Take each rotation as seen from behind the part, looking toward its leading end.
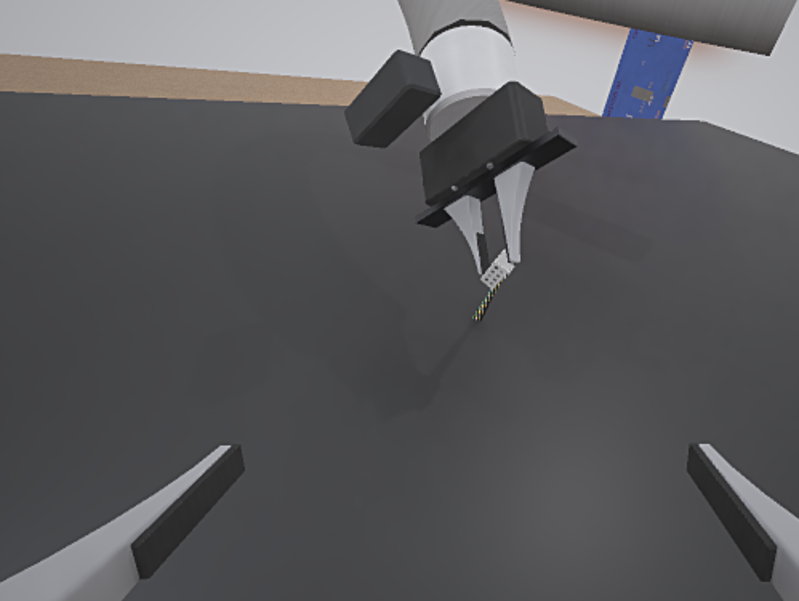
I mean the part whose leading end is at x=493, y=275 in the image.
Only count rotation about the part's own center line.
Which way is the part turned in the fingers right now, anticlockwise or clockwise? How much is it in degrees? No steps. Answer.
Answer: Clockwise, 21°

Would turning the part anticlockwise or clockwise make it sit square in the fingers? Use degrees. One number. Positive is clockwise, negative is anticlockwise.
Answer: -21
